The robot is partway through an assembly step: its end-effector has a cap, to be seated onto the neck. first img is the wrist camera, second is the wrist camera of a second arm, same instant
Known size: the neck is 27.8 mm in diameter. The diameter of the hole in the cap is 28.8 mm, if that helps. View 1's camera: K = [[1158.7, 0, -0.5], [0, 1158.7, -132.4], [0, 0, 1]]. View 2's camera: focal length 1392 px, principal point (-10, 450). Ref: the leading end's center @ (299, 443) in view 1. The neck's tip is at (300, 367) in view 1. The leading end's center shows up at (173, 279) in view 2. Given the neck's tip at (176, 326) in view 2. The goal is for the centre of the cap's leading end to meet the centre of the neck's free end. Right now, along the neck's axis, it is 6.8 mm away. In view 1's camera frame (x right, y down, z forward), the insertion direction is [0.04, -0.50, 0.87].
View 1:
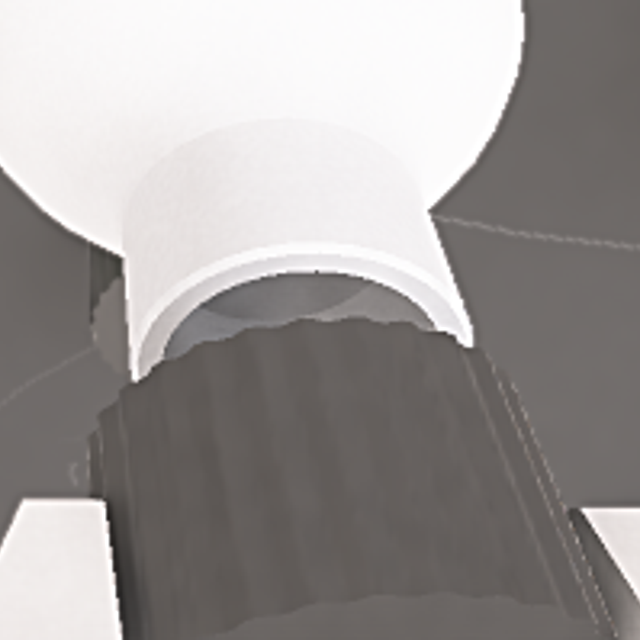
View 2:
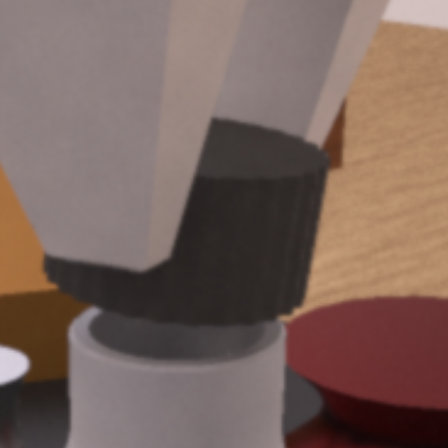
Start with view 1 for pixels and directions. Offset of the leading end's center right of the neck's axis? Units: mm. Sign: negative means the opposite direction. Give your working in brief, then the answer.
Leading end at (299, 443), neck at (300, 367)
Gap along the axis ≈ 6.8 mm
Pushed straight on, it lands at (284, 367)
Its miss has a component of 15.9 px left
Scale that way ≈ 12.38 px/mm
Offset = 15.9 / 12.38 = 1.3 mm
Answer: -1.3
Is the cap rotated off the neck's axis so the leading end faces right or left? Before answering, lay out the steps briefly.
Leading end at (299, 443)
10 mm back along its center line: (333, 584)
If it were straight, that would be at (326, 577)
The difference has a component of 6.2 px right
At about 14.59 px/mm, that's 6.2 / 14.59 = 0.4 mm
Its back end leans asin(0.4 / 10) = 2° that way, so its leading end points left
Answer: left
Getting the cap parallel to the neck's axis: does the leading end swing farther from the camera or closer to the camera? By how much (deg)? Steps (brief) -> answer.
Leading end at (299, 443)
10 mm back along its center line: (333, 584)
If it were straight, that would be at (326, 577)
The difference has a component of 9.0 px farther from the camera
At about 8.13 px/mm, that's 9.0 / 8.13 = 1.1 mm
Its back end leans asin(1.1 / 10) = 6° that way, so its leading end points closer to the camera
Answer: 6° farther
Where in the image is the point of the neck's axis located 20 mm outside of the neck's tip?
(355, 627)
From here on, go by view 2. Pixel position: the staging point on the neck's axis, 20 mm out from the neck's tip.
(178, 173)
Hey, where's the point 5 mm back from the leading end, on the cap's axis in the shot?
(178, 241)
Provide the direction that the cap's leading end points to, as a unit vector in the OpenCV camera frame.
[-0.07, 0.90, 0.43]
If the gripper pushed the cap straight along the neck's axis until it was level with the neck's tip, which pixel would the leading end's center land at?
(172, 329)
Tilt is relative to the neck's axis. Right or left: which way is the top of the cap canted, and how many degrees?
Right, 7 degrees
